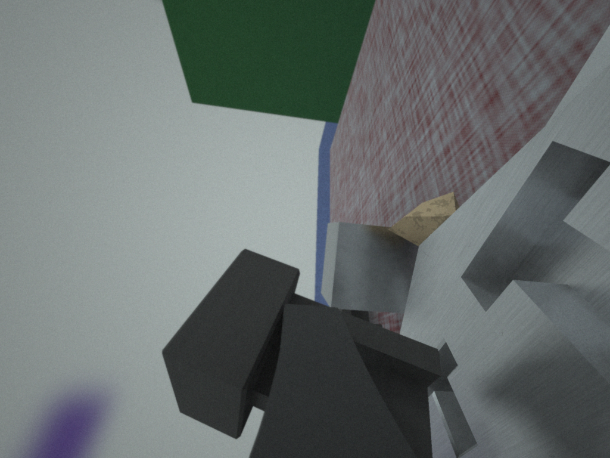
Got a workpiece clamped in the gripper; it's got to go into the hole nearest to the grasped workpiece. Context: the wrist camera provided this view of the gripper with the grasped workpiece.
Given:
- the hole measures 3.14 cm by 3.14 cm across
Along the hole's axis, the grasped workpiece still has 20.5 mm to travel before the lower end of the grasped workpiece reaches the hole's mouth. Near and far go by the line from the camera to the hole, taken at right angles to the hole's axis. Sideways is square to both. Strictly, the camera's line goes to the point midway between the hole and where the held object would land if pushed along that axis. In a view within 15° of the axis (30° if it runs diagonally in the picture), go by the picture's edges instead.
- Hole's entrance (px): (444, 399)
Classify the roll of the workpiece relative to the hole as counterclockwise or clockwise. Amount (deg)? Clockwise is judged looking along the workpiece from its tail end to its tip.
3° clockwise
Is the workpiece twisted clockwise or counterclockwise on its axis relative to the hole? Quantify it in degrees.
3° clockwise
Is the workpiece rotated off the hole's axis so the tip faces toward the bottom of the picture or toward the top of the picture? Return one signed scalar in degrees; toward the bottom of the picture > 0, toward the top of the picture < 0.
19
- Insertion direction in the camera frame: [0.99, 0.10, 0.10]
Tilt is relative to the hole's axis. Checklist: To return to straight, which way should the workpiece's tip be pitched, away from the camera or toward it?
The tip should be pitched 3° away from the camera.
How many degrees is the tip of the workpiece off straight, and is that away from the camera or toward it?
3°, toward the camera
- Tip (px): (421, 415)
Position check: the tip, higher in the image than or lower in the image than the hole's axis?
Lower
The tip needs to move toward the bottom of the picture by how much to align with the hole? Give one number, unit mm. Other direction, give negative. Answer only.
-5.0
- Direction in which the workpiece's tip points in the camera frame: [0.94, 0.33, -0.12]
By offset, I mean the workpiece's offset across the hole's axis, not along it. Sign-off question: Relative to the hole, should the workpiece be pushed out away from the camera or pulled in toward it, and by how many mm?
Out away from the camera, 17.3 mm
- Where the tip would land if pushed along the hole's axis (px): (478, 417)
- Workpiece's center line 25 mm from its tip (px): (348, 384)
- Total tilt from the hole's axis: 19°
